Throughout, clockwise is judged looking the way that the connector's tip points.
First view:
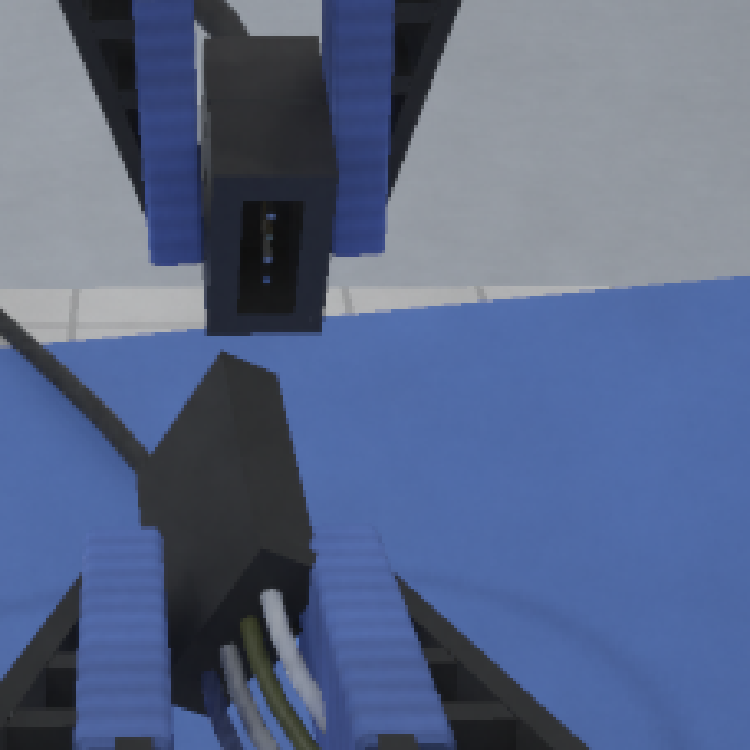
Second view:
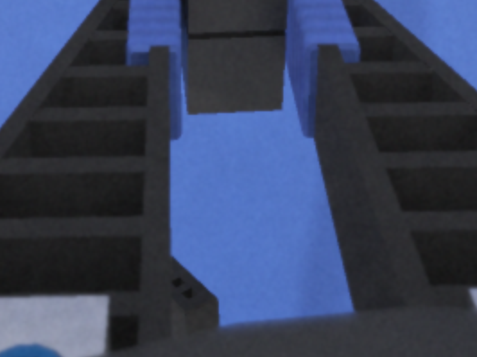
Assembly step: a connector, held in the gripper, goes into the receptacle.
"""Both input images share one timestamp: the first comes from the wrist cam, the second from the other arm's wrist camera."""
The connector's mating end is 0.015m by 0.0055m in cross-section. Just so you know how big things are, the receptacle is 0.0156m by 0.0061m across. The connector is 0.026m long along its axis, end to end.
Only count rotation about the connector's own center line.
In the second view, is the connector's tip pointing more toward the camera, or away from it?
Toward
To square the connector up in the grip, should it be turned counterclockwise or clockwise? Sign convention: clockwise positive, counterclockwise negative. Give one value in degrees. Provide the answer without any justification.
-28.7
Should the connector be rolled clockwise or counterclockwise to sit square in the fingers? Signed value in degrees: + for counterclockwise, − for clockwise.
28.7
